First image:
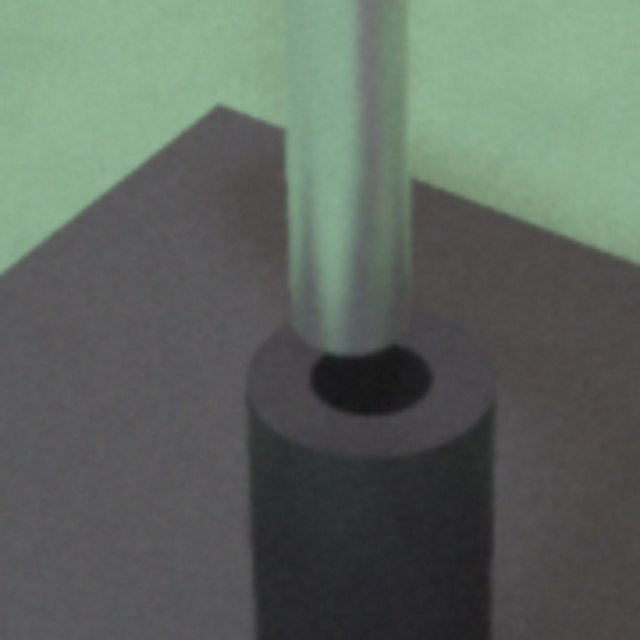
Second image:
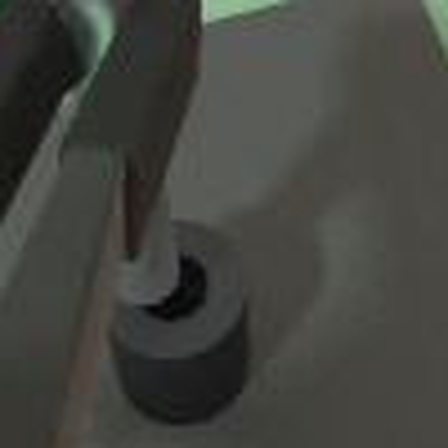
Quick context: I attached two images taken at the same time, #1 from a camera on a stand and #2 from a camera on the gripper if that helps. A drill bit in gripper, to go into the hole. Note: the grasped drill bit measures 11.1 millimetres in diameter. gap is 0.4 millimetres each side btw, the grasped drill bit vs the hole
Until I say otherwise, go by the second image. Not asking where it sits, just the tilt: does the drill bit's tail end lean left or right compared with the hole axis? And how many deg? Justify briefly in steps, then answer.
Lower end at (144, 274)
50 mm back along its center line: (109, 115)
If it were straight, that would be at (113, 114)
The difference has a component of 3.4 px left
At about 8.03 px/mm, that's 3.4 / 8.03 = 0.4 mm
Its tail end leans asin(0.4 / 50) = 0° that way
Answer: 0°

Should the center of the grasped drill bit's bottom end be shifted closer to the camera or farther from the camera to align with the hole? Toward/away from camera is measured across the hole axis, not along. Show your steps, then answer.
The second image: lower end at (144, 274), hole at (172, 287)
The first image: lower end at (351, 327), hole at (371, 378)
Let g be the gap along the axis, d the offset away from the second image's camera, and s the offset to the right in the second image
s ≈ -3.9 mm
In the second image it looks 2.7 mm out along the axis: 0.4 g + 0.91 d + 0.02 s = 2.7
In the first image it looks 4.8 mm out along the axis: 0.79 g + 0.4 d + 0.47 s = 4.8
Solving: g = 8.8 mm, d = -0.8 mm
Answer: farther
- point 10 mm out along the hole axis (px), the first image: (370, 294)
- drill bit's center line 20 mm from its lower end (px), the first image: (347, 151)
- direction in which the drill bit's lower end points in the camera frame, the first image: [-0.02, 0.77, 0.64]
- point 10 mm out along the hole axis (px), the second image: (168, 261)
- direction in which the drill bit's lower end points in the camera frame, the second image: [-0.07, 0.57, 0.82]
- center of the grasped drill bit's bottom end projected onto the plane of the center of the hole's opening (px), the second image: (149, 297)
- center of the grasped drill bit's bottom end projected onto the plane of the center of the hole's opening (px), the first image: (352, 401)

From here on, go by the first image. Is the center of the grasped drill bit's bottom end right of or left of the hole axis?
left

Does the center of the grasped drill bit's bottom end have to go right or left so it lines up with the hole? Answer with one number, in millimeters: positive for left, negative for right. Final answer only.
-1.8
